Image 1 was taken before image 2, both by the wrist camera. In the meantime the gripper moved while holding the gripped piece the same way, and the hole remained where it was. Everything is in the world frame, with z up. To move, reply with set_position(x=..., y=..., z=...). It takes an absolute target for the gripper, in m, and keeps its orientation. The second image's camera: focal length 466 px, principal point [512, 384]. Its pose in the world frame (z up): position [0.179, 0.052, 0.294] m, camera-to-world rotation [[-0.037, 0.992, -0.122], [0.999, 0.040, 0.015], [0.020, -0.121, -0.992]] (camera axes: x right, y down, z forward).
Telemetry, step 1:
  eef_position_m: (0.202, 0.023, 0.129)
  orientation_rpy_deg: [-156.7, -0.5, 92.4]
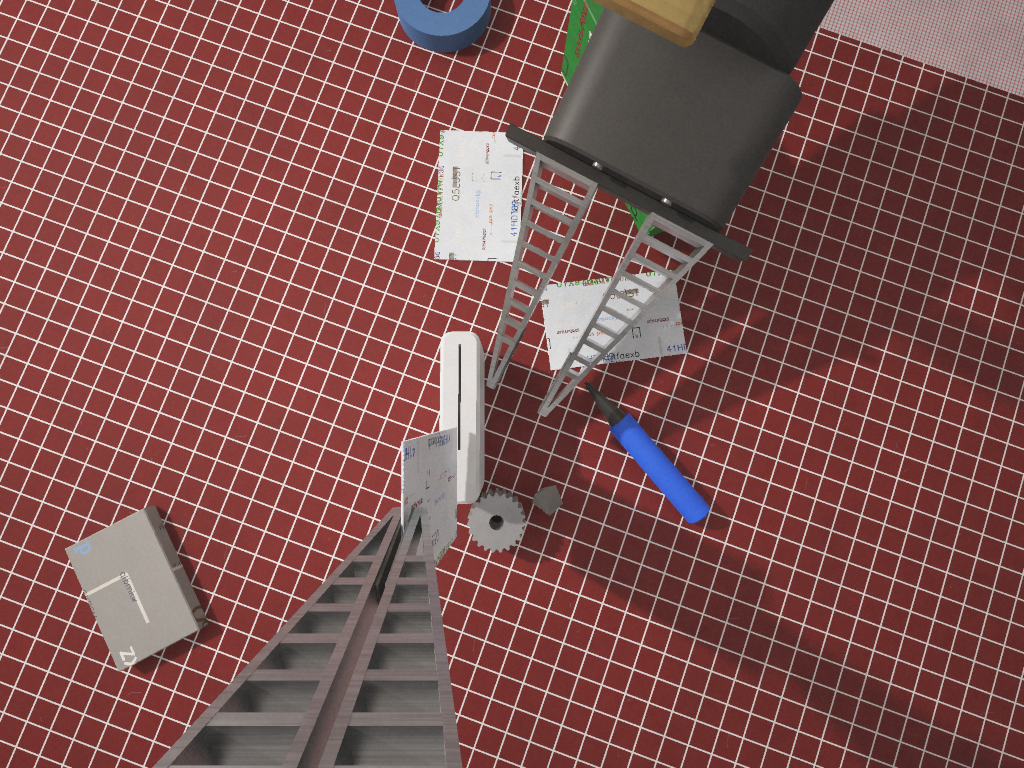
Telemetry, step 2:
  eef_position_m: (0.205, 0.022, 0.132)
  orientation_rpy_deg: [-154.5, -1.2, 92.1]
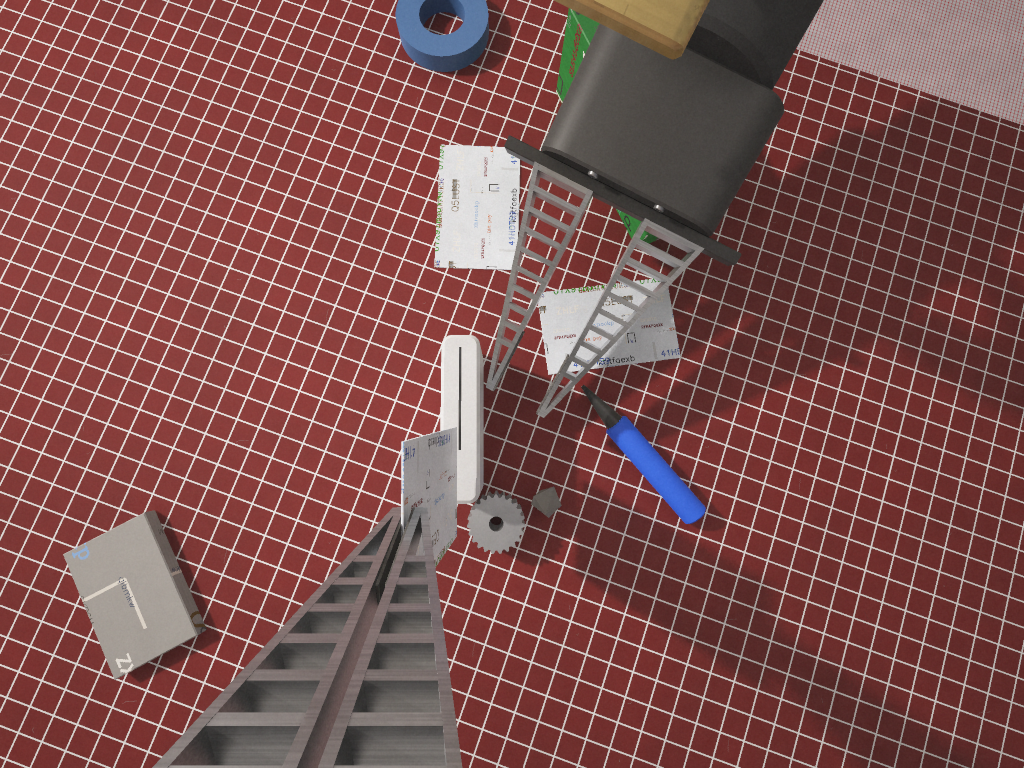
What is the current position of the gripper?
(0.205, 0.022, 0.132)
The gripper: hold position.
set_position(x=0.205, y=0.022, z=0.132)
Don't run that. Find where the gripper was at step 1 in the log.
(0.202, 0.023, 0.129)
